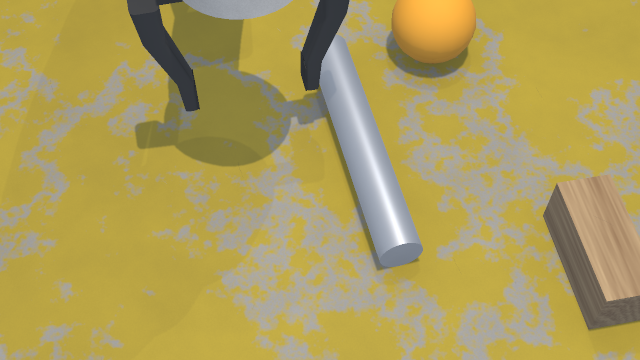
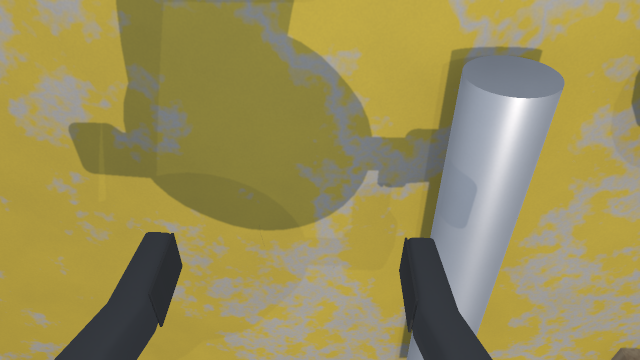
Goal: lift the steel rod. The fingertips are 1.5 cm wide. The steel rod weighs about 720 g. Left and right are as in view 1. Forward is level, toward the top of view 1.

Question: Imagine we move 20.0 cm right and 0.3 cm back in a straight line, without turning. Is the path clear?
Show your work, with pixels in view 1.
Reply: Path of the gripper's tip: (251, 91) to (569, 97)
Height above the table: 3.7 cm to 3.7 cm
Nothing is in the way.
Answer: Yes
